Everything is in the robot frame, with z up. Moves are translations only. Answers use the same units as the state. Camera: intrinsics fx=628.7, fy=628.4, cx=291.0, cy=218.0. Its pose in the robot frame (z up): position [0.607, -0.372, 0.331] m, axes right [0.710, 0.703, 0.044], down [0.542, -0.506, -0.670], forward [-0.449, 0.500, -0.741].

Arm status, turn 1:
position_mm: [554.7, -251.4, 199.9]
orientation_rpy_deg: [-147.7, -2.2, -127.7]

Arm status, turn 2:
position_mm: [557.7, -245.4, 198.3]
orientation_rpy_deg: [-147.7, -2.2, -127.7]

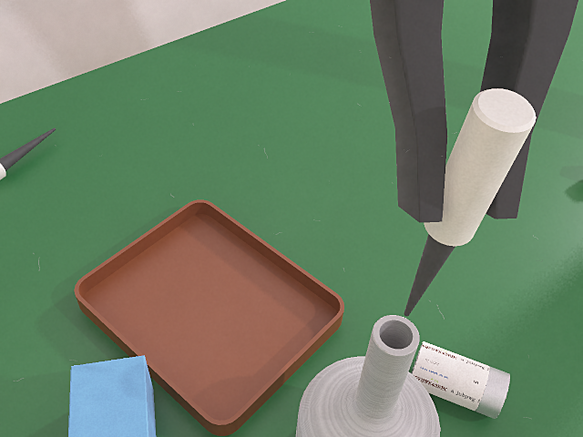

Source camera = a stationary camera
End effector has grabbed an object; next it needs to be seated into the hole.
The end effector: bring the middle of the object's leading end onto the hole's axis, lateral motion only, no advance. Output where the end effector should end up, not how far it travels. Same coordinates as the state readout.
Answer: [557.1, -247.4, 198.3]
